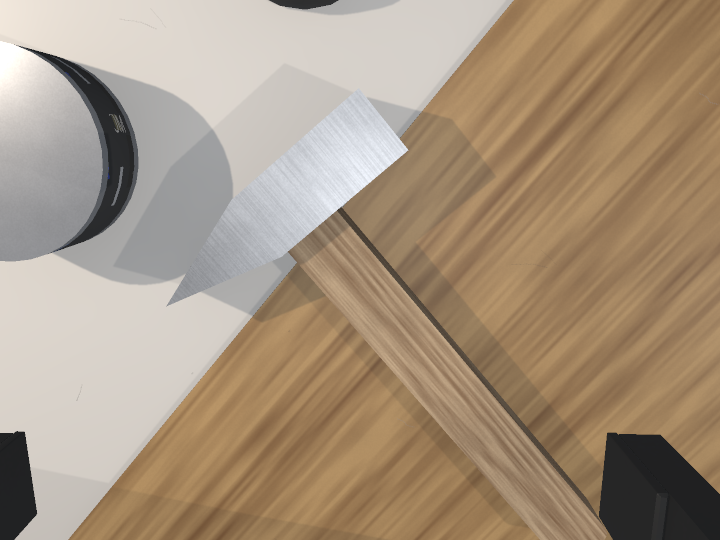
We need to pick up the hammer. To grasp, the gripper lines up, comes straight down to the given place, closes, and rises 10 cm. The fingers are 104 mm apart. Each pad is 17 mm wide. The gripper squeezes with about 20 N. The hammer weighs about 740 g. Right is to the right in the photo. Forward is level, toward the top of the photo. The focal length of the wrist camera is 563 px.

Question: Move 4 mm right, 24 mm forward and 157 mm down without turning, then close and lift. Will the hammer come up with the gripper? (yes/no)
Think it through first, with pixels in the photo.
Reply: Open fingertips: [239, 222] and [473, 221]
Their height above the table: 7 mm
Way in: a finger hits the hammer at [224, 250].
Answer: no

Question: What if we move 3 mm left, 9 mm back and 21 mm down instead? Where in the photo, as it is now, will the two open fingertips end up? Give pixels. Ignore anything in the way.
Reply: [79, 454] and [547, 455]
